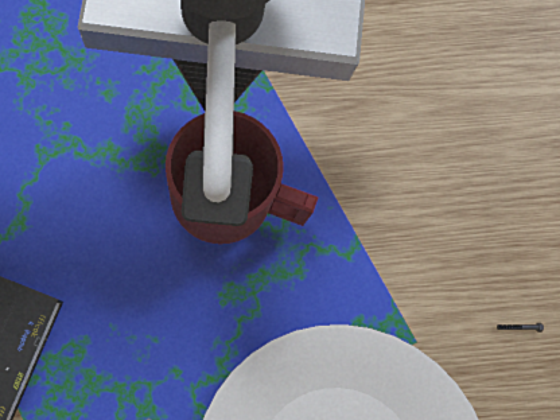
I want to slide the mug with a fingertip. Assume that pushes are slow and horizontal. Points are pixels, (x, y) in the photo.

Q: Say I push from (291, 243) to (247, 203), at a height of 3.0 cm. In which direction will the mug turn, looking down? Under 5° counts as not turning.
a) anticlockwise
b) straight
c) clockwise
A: b
